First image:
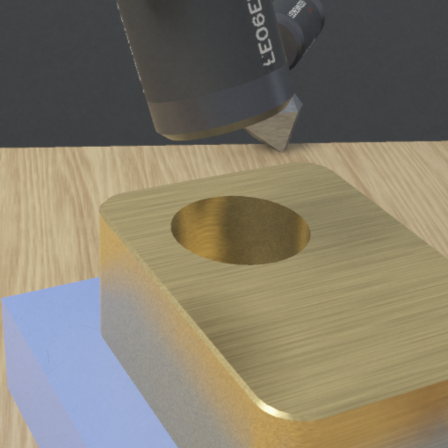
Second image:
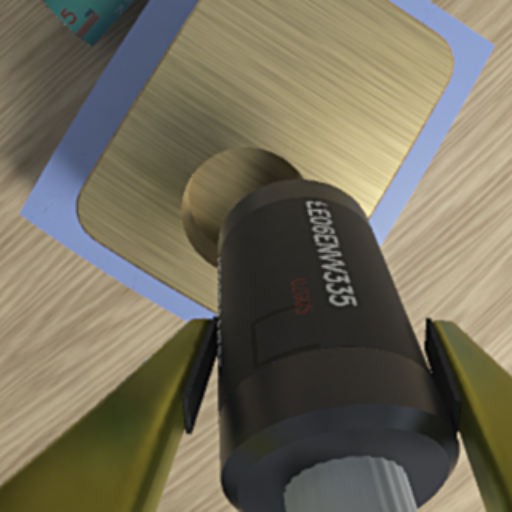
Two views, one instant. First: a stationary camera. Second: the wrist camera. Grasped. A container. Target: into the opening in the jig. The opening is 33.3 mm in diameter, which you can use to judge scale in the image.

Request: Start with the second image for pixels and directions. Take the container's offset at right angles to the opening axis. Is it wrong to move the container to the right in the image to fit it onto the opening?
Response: Yes

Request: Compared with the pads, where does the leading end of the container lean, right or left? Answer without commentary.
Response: left

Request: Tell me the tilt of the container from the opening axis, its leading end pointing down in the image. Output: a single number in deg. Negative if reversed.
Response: -22

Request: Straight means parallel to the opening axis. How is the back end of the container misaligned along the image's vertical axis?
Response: Tilted down

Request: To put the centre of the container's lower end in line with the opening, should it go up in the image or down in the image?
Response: up
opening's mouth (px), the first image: [240, 228]
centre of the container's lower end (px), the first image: [227, 119]
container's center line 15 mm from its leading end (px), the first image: [208, 50]
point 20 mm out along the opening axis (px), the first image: [246, 151]
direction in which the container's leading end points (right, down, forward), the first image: [0.26, 0.91, 0.33]
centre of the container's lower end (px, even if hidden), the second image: [295, 240]
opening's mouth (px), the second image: [247, 212]
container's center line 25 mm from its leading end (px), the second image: [310, 321]
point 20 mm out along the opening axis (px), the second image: [250, 228]
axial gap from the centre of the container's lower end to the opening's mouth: 30.6 mm
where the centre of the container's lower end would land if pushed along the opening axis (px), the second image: [282, 215]
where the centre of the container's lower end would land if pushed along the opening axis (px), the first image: [219, 242]

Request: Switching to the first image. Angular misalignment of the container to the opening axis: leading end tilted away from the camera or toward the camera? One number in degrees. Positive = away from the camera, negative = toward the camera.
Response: -11

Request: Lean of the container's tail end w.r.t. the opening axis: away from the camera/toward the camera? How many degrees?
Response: 11° away
